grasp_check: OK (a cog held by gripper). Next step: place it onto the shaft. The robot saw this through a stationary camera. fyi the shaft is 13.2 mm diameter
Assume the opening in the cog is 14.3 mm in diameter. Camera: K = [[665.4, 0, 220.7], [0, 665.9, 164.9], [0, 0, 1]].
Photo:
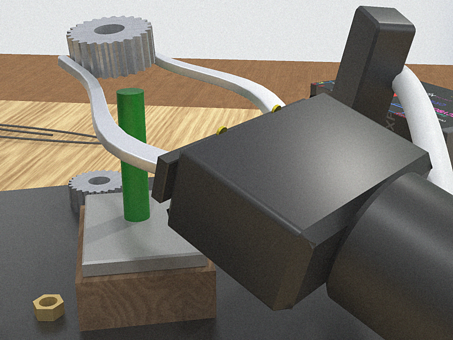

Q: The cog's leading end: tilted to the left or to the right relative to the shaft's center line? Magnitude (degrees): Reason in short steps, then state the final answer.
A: Leading end at (114, 62)
10 mm back along its center line: (111, 42)
If it were straight, that would be at (112, 41)
The difference has a component of 1.6 px to the left
At about 2.16 px/mm, that's 1.6 / 2.16 = 0.7 mm
Its top leans asin(0.7 / 10) = 4° that way, so its leading end points to the right
So: Right, 4°

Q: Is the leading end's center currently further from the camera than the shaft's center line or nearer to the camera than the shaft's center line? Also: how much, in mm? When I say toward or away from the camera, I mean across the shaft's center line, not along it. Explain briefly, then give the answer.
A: Leading end at (114, 62), shaft at (130, 91)
Gap along the axis ≈ 13.1 mm
Pushed straight on, it lands at (116, 89)
Its miss has a component of 1.9 px further from the camera
Scale that way ≈ 0.51 px/mm
Offset = 1.9 / 0.51 = 3.7 mm
So: Further, 3.7 mm

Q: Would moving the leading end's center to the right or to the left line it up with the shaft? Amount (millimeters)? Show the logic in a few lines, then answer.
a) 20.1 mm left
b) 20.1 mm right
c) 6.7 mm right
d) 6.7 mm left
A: Leading end at (114, 62), shaft at (130, 91)
Gap along the axis ≈ 13.1 mm
Pushed straight on, it lands at (116, 89)
Its miss has a component of 14.0 px to the left
Scale that way ≈ 2.1 px/mm
Offset = 14.0 / 2.1 = 6.7 mm
So: c

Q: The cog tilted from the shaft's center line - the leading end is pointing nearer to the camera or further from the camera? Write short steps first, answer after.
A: If it were straight, the cog would be seen about 78° from end-on
It's seen about 69° from end-on
Its top leans 78 - 69 = 9° nearer to the camera, so its leading end points further from the camera
So: Further
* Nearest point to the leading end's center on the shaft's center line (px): (128, 64)
